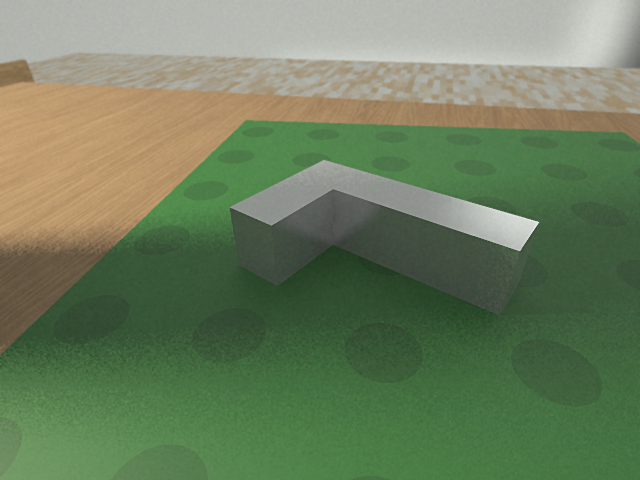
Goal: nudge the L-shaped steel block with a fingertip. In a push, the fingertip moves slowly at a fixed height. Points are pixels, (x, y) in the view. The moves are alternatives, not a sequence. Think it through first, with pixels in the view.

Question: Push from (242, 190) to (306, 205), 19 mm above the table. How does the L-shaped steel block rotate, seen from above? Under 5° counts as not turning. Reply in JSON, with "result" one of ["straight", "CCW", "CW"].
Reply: Center of mass: (367, 226)
Looking along the push, its line passes 1 mm left of the center of mass.
That leaves almost no lever to turn it.
Answer: {"result": "straight"}

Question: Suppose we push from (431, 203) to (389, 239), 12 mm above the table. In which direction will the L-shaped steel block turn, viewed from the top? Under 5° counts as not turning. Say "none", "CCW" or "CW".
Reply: Center of mass: (367, 226)
Looking along the push, its line passes 11 mm left of the center of mass.
Pushing on the left turns it clockwise.
Answer: CW

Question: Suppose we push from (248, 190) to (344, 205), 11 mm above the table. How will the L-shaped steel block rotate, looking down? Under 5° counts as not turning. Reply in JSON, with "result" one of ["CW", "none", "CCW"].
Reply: Center of mass: (367, 226)
Looking along the push, its line passes 25 mm left of the center of mass.
Pushing on the left turns it clockwise.
Answer: {"result": "CW"}

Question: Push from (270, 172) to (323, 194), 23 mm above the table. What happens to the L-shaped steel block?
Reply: Center of mass: (367, 226)
The line of the push goes through the center of mass.
That leaves almost no lever to turn it.
Answer: It slides along with almost no turn.

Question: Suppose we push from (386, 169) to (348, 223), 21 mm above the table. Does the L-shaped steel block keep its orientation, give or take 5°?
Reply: Center of mass: (367, 226)
Looking along the push, its line passes 6 mm right of the center of mass.
Pushing on the right turns it counterclockwise.
Answer: No.

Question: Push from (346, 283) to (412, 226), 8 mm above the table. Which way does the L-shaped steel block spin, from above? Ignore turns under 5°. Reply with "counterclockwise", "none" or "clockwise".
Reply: Center of mass: (367, 226)
Looking along the push, its line passes 11 mm right of the center of mass.
Pushing on the right turns it counterclockwise.
Answer: counterclockwise
